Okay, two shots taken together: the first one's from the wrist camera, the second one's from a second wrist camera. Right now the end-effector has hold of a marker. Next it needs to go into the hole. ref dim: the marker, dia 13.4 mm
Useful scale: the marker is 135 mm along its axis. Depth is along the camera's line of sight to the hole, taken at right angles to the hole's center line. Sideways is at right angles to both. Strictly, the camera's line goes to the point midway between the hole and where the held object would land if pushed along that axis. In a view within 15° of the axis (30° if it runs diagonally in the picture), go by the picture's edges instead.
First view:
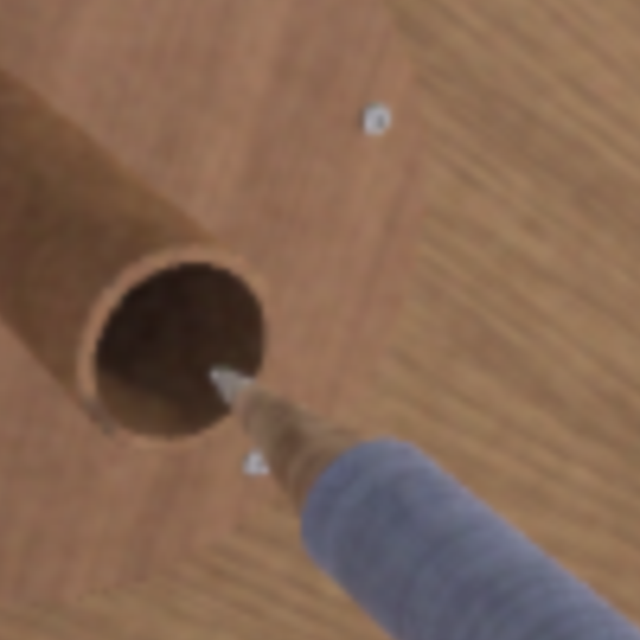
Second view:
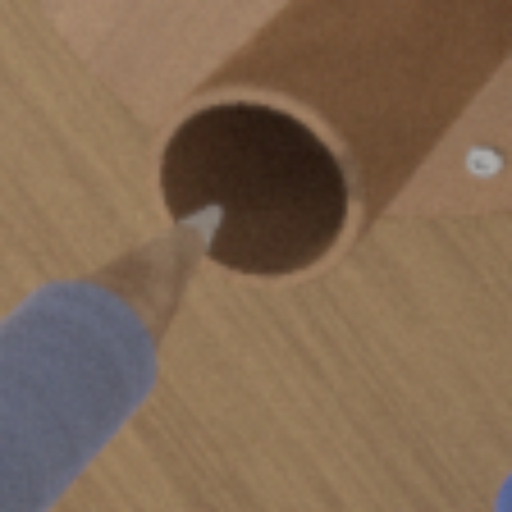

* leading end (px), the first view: (218, 372)
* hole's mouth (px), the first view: (181, 352)
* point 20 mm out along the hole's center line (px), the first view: (269, 433)
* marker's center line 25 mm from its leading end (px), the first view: (338, 481)
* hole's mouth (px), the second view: (251, 190)
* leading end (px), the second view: (216, 210)
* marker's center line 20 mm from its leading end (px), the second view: (133, 297)
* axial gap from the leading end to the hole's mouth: 6.2 mm
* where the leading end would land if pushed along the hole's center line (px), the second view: (239, 186)
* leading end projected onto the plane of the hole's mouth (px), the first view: (192, 349)
